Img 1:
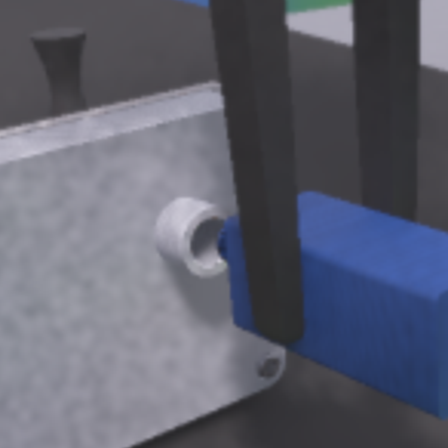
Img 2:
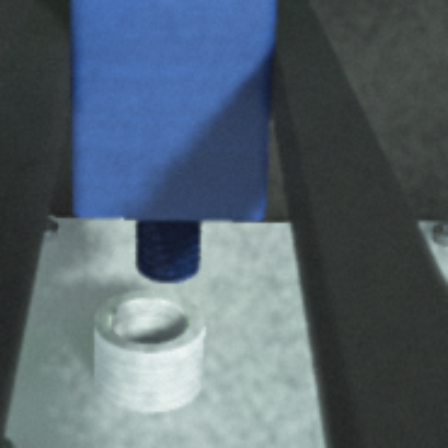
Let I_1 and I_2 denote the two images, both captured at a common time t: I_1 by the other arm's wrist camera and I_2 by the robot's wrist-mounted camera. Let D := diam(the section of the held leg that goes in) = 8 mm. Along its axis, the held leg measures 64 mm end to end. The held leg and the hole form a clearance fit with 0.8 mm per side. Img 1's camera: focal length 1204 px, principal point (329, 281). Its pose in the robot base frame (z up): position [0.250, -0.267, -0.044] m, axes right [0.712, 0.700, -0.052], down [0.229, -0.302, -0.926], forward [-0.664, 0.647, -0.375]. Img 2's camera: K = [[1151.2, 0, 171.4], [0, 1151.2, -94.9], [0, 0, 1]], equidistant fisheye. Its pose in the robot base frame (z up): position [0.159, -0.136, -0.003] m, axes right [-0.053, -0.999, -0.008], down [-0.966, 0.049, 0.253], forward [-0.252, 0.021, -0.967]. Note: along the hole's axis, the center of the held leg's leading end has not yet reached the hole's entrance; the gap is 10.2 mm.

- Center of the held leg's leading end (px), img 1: (232, 242)
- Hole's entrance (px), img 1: (211, 242)
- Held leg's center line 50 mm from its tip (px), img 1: (421, 313)
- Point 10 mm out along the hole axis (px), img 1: (242, 254)
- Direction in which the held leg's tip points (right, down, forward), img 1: [-0.66, -0.25, 0.71]
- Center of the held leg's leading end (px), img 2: (167, 267)
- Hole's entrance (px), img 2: (149, 320)
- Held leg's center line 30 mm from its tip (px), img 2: (172, 36)
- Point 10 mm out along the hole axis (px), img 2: (150, 255)
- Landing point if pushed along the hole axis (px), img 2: (166, 334)
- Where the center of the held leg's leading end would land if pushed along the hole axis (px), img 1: (201, 230)

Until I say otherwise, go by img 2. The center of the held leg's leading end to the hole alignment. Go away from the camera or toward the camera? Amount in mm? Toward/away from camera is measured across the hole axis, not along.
Away, 3.0 mm

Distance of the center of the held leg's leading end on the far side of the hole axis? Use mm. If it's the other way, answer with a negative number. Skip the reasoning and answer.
-3.0
